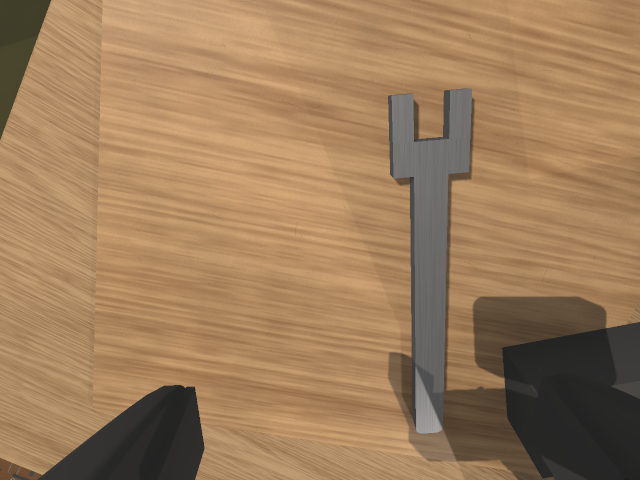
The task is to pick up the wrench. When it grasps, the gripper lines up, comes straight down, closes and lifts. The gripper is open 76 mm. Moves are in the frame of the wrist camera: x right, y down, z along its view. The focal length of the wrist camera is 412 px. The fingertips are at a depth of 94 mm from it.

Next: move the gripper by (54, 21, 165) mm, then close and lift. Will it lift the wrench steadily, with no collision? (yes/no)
yes

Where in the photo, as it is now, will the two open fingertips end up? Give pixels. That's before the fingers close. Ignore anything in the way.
(362, 338) and (483, 334)
